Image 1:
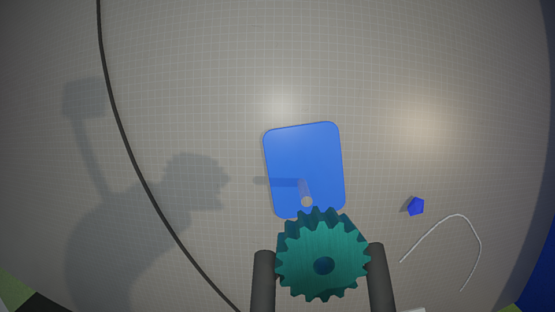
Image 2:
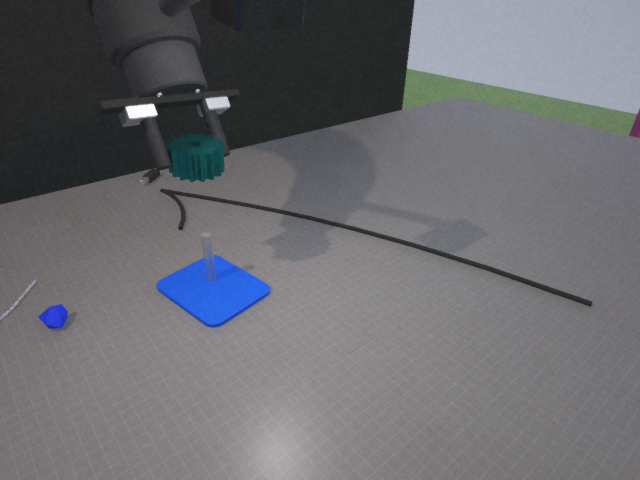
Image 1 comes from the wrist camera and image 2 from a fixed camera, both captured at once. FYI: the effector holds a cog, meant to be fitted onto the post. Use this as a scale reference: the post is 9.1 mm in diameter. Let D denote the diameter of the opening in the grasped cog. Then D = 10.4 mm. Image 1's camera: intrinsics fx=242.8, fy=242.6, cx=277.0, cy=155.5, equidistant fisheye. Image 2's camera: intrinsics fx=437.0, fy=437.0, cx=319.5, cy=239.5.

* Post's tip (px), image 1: x=306, y=201
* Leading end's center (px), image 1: x=317, y=244
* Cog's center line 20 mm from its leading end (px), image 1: x=323, y=262
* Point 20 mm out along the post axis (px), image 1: x=309, y=212
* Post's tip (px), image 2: x=205, y=234
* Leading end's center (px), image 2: x=197, y=169
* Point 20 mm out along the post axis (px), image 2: x=203, y=215
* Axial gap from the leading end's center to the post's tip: 64 mm
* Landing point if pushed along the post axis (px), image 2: x=205, y=234
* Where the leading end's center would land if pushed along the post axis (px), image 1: x=306, y=201
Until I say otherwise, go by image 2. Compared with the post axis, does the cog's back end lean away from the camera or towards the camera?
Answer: Towards
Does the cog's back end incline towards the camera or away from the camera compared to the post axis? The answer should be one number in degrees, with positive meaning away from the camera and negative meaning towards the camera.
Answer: -5
